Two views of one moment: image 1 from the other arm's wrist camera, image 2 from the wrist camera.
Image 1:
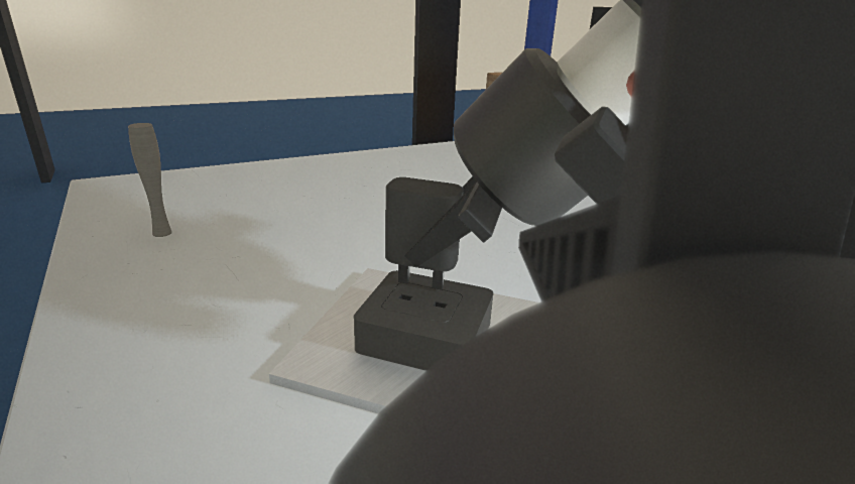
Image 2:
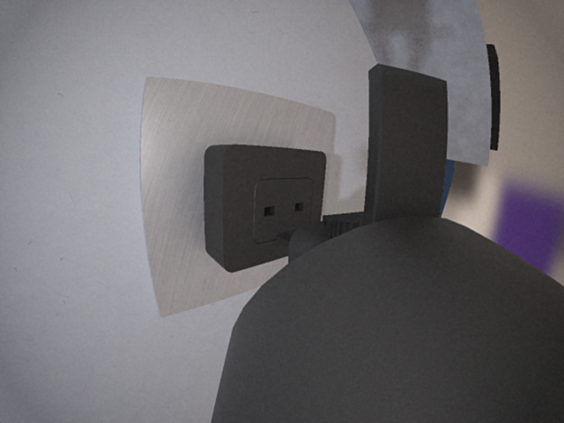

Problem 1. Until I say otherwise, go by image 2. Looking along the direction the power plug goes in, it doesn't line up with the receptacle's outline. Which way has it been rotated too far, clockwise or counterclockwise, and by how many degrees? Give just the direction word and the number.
counterclockwise 3

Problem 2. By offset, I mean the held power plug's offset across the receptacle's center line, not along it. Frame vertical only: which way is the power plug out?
Toward the bottom

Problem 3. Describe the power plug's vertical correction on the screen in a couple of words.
Move it up

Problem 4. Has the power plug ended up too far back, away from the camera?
Yes
